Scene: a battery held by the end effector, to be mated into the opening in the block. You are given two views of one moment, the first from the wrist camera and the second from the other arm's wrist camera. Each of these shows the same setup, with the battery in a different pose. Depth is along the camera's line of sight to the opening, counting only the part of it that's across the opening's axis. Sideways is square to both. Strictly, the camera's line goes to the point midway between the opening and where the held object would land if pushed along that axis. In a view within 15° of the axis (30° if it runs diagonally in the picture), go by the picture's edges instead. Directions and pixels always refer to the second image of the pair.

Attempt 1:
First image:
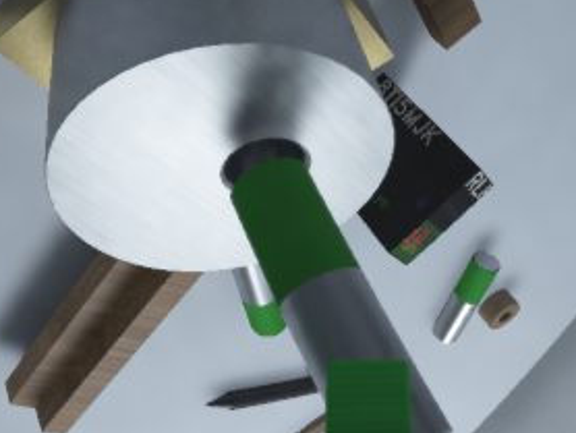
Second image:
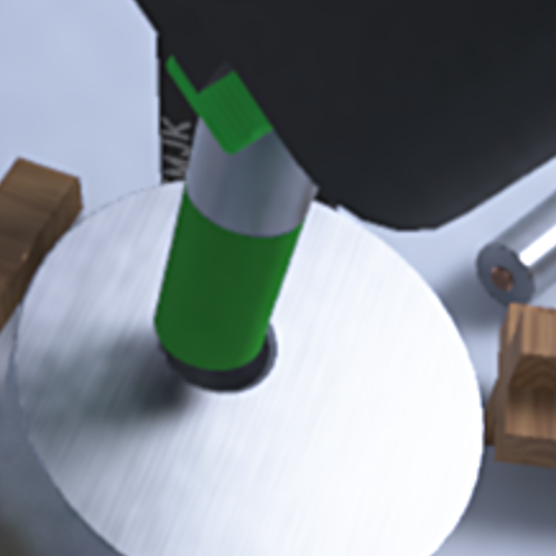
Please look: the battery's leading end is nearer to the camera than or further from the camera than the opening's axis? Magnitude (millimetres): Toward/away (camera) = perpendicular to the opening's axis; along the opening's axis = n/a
Nearer, 5.4 mm
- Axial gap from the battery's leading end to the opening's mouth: 8.6 mm

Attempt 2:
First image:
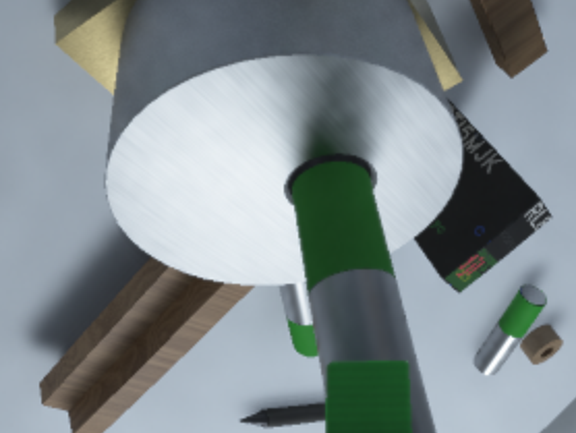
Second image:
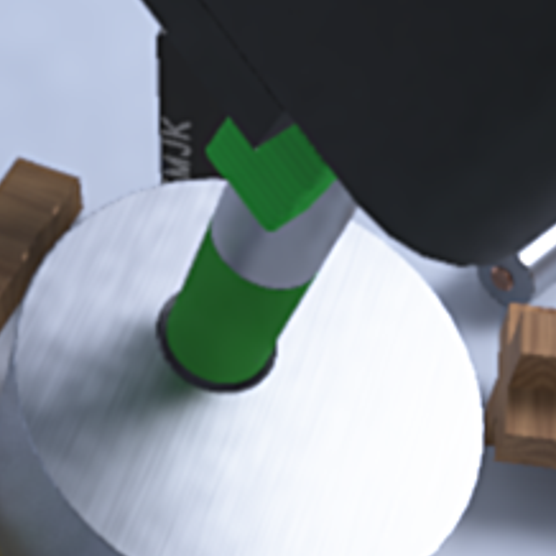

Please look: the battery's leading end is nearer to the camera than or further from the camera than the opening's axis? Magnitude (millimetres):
0.0 mm
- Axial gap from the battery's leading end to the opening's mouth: 0.3 mm

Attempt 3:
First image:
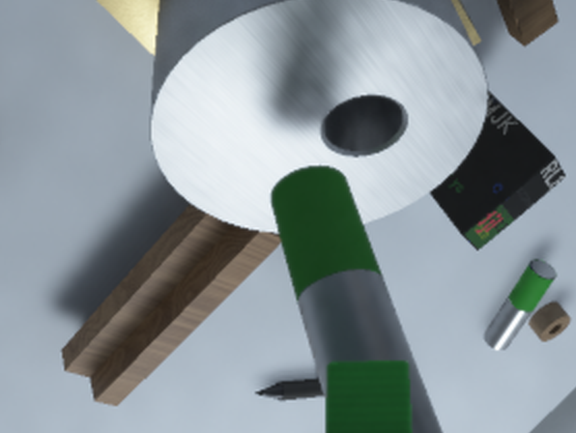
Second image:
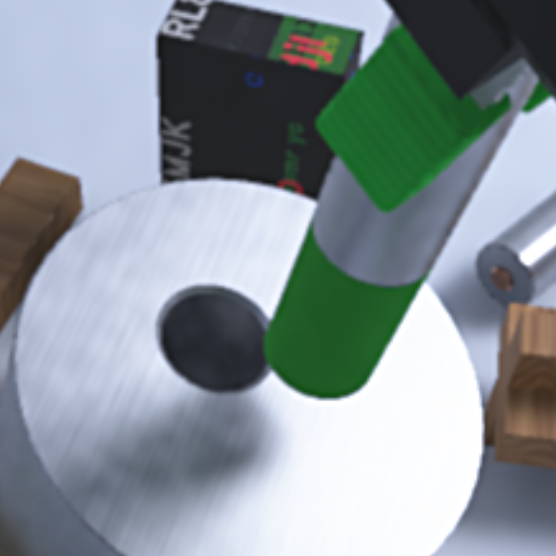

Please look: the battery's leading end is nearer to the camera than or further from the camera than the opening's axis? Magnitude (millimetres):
Nearer, 3.2 mm
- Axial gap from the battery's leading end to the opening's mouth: 14.7 mm

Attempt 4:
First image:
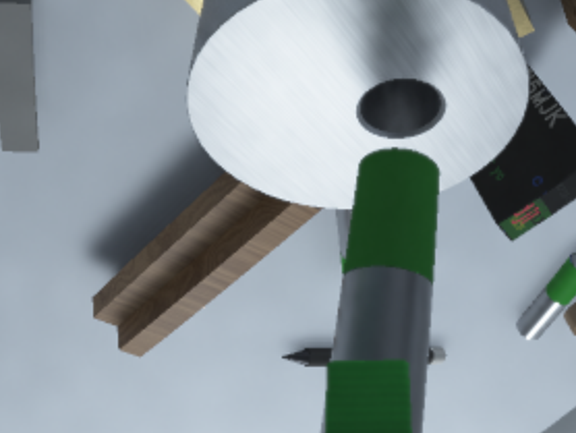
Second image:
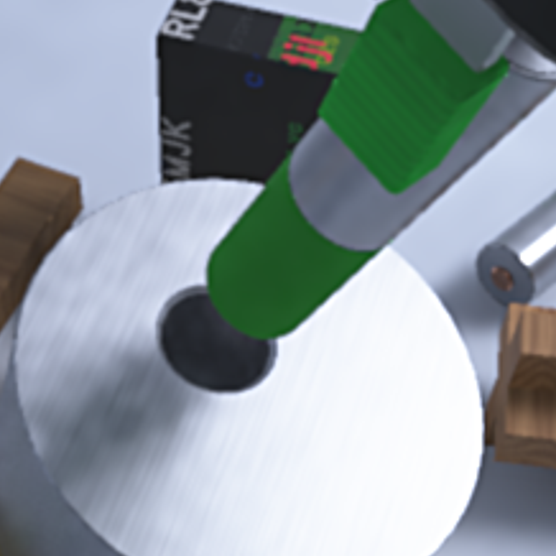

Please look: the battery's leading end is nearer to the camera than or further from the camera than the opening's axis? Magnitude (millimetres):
Nearer, 0.7 mm
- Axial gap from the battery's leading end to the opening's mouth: 17.8 mm

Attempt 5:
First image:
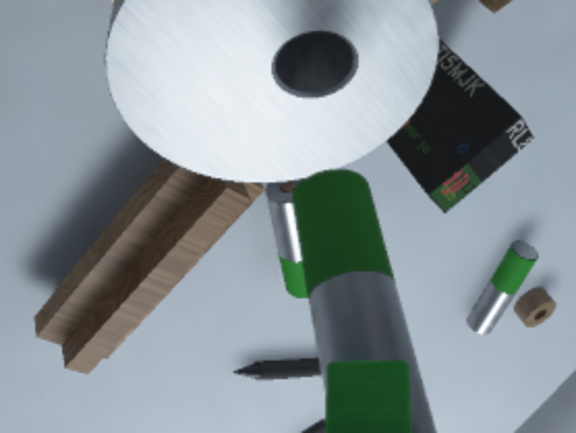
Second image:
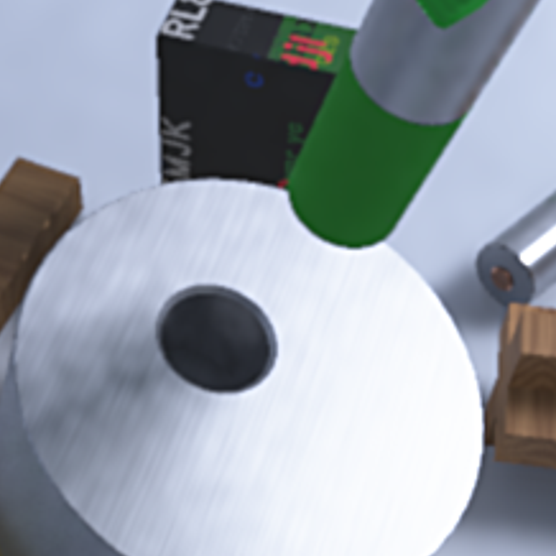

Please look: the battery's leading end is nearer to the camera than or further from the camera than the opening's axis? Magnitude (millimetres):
Further, 13.8 mm
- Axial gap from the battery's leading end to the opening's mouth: 27.9 mm
